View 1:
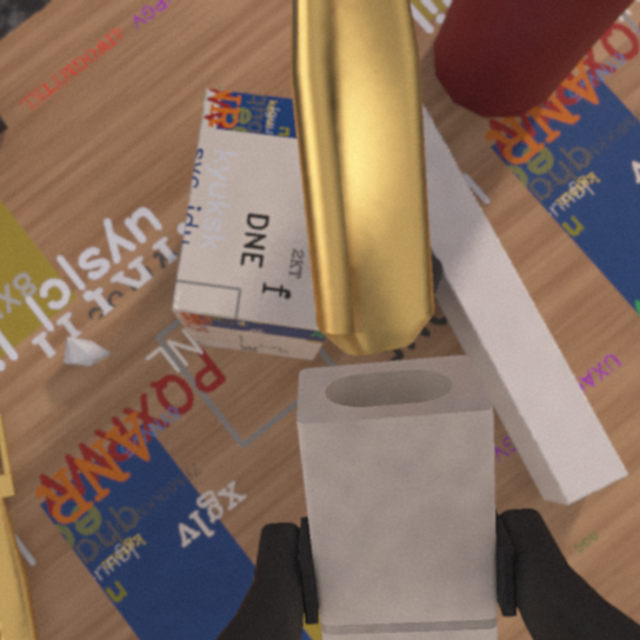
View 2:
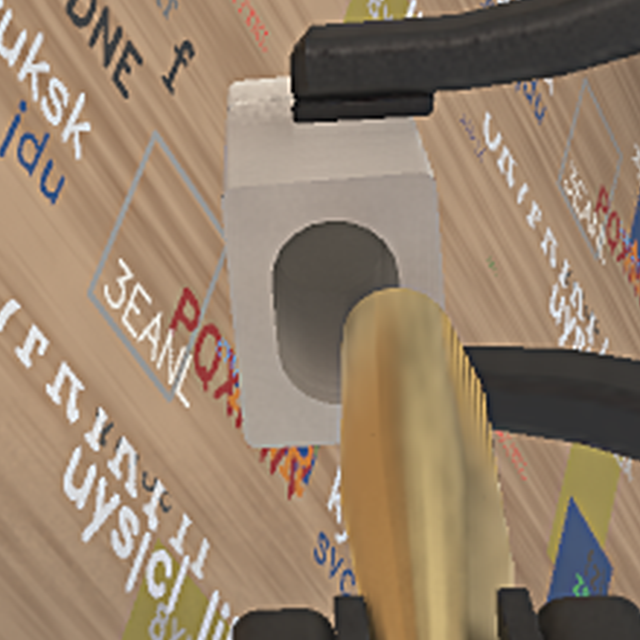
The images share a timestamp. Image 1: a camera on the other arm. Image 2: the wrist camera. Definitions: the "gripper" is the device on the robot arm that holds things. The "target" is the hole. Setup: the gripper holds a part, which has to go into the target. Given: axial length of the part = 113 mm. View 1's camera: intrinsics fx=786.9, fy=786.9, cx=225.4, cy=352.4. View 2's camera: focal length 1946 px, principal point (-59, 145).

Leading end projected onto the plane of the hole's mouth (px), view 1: (382, 406)
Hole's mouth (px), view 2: (337, 313)
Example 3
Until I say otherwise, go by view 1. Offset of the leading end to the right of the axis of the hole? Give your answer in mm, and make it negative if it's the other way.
-1.1
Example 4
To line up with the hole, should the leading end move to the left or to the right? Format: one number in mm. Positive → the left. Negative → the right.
-1.1
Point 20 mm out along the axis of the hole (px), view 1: (378, 261)
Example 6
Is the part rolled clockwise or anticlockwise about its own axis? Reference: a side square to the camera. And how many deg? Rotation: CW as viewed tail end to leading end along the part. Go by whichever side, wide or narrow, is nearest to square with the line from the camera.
Anticlockwise, 22.9 degrees
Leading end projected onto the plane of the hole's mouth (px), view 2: (405, 322)
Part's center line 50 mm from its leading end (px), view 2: (432, 611)
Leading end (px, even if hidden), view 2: (412, 356)
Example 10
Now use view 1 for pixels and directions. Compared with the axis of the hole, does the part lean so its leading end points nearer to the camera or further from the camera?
Nearer
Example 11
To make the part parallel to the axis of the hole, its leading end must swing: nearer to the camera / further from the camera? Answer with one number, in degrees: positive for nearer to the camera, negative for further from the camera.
-2.8
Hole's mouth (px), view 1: (387, 387)
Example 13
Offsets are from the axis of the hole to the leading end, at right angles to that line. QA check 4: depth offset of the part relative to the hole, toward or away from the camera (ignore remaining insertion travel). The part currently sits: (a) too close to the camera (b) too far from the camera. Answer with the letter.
a
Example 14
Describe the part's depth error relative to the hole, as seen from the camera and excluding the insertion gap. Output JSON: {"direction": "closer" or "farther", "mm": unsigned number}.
{"direction": "closer", "mm": 6.5}
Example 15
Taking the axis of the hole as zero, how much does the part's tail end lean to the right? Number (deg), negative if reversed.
-0.3
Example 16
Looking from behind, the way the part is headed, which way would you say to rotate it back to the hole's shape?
Clockwise.
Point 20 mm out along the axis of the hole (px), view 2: (347, 387)
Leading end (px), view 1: (377, 345)
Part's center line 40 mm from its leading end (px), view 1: (353, 45)
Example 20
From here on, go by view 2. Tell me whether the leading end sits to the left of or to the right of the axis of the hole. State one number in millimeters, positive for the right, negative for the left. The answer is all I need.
6.3
